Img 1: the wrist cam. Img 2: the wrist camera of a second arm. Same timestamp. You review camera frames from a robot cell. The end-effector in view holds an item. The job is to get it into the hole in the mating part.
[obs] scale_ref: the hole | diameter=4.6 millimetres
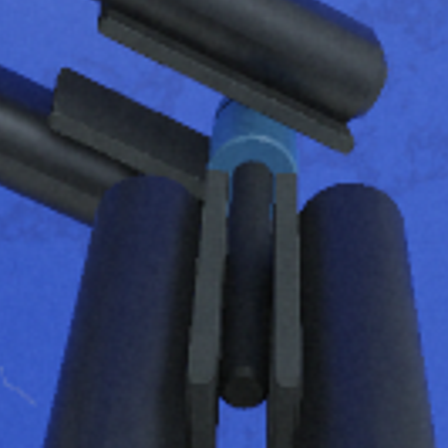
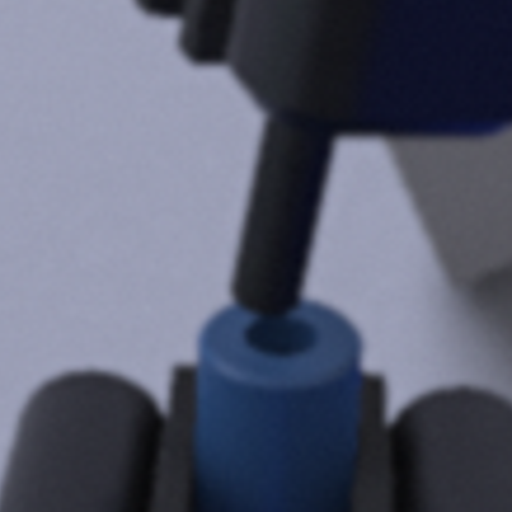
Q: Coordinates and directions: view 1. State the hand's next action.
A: Swing the item's back end 10° toward the camera, pivoting on its tip. Shift the item 1.3 mm away from the camera. Then guide it straight in.

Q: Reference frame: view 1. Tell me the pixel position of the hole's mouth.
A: (252, 180)

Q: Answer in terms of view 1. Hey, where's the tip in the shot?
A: (251, 176)

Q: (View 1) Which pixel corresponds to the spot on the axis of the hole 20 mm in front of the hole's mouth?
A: (250, 247)

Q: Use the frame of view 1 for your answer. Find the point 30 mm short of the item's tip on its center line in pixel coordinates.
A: (245, 336)

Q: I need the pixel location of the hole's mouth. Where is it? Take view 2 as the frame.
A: (281, 335)

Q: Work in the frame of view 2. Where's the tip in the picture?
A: (263, 304)

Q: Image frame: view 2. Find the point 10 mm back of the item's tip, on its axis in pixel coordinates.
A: (295, 154)

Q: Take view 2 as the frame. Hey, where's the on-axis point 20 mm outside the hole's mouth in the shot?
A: (294, 35)

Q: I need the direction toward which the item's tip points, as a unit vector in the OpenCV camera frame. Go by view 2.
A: [-0.20, 0.87, 0.44]

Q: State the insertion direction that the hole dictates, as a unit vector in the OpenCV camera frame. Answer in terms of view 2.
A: [-0.05, 0.85, 0.52]

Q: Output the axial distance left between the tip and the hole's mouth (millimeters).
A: 2.6 mm

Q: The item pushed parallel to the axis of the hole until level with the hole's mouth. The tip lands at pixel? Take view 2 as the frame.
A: (261, 340)

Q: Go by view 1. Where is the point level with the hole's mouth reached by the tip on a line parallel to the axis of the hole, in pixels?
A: (252, 168)
